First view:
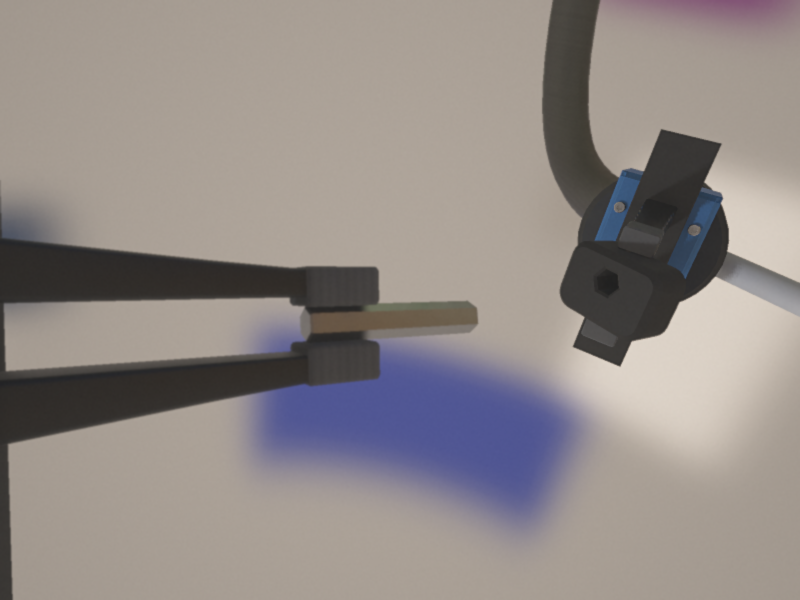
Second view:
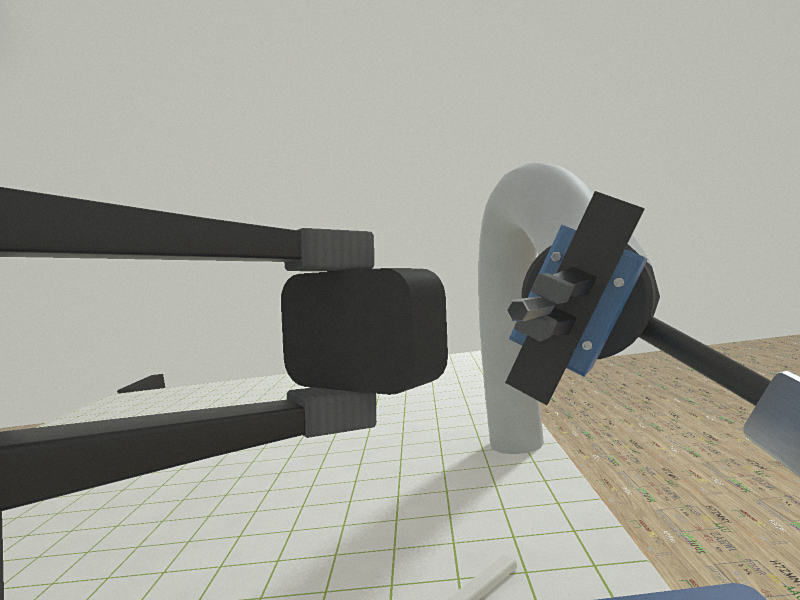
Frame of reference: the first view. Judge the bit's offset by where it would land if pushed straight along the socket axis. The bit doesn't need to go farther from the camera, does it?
Yes, it does.
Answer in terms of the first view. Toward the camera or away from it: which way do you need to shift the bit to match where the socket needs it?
Away
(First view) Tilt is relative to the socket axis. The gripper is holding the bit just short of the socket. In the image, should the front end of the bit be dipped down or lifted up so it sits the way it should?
up
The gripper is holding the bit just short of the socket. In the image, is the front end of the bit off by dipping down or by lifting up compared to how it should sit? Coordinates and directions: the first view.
down
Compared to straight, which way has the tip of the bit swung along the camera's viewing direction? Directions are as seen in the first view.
Toward the camera
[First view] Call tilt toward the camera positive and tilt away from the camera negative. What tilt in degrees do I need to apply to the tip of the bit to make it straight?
-5°
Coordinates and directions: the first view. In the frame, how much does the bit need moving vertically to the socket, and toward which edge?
5.5 mm, toward the top edge
